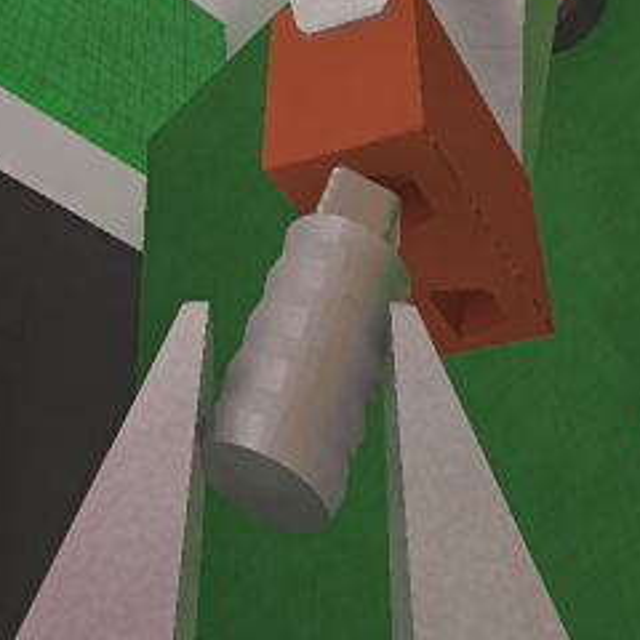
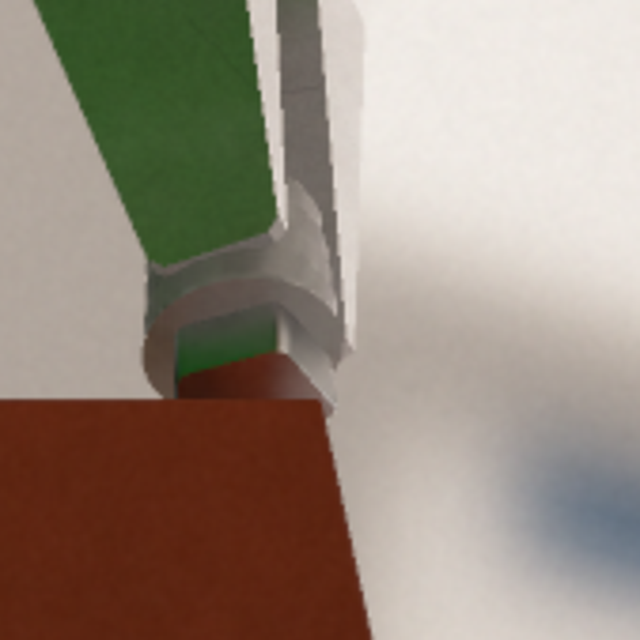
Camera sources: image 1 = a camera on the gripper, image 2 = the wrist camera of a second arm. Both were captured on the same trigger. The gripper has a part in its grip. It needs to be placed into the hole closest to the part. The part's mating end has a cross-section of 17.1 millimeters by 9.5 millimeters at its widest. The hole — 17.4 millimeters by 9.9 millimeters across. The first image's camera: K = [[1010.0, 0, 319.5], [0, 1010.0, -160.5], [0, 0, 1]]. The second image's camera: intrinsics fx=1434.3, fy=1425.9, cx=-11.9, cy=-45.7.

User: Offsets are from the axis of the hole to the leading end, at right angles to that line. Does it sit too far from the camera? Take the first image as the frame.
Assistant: No.

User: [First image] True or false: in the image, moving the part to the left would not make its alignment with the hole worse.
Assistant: False

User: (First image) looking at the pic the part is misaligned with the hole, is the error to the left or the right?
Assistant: to the left

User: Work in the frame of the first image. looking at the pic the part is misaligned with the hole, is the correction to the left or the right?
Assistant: to the right

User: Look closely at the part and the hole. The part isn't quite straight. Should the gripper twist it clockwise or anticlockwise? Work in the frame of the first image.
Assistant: anticlockwise

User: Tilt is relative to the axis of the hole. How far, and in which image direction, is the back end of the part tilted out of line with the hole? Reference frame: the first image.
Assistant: 20° to the left

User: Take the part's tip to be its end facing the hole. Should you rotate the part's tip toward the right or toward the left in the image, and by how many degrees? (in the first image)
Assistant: Toward the left, 20°
